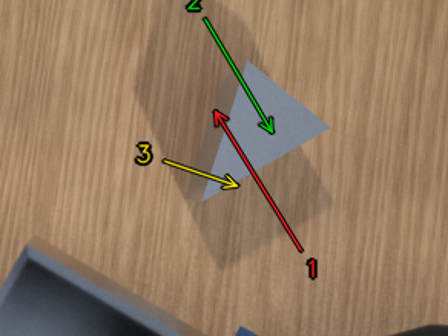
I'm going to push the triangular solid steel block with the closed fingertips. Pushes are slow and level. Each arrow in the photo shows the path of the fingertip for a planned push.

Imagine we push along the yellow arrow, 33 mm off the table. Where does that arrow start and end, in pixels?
From (164, 161) to (236, 185)

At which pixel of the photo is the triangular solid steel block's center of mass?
(246, 133)

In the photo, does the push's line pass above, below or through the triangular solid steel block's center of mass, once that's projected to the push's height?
Below it

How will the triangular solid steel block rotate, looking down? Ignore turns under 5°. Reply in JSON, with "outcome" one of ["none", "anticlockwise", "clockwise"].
{"outcome": "anticlockwise"}
